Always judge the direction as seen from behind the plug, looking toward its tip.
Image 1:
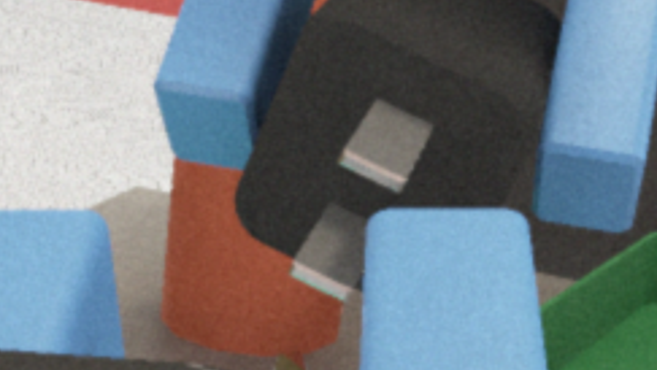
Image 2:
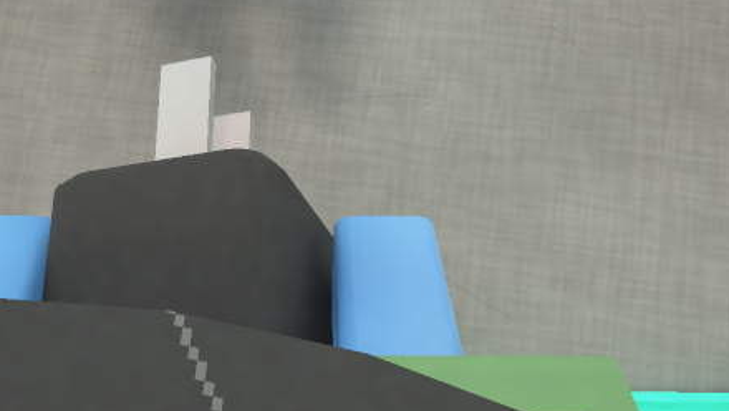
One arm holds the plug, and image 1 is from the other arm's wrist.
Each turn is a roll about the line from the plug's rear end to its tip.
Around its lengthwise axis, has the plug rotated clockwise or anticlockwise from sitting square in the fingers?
Anticlockwise
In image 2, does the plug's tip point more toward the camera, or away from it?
Away
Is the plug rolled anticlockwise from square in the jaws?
Yes
